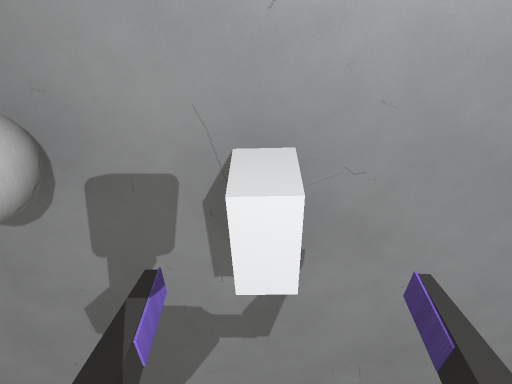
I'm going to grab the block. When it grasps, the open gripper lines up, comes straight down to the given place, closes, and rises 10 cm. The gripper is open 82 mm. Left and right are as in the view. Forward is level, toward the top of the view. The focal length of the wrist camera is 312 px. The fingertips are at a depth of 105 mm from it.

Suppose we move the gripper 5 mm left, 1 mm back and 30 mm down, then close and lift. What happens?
It's held firmly, and lifts cleanly.

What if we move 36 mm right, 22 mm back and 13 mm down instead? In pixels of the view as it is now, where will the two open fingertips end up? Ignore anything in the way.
(269, 291) and (470, 294)

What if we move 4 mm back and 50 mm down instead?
(192, 200) and (365, 202)
